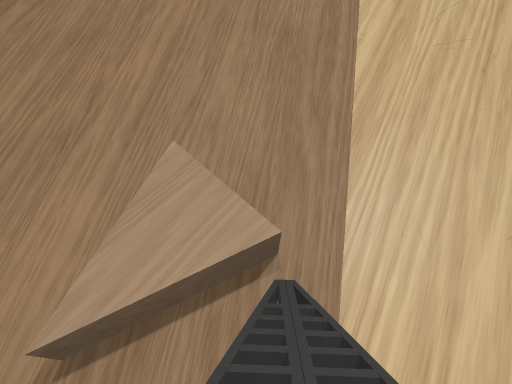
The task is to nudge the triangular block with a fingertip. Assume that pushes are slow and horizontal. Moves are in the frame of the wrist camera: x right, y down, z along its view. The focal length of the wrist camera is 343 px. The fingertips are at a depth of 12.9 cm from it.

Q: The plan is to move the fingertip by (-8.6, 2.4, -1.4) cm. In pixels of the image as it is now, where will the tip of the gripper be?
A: (30, 368)

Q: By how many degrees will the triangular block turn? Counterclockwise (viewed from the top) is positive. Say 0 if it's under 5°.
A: 0
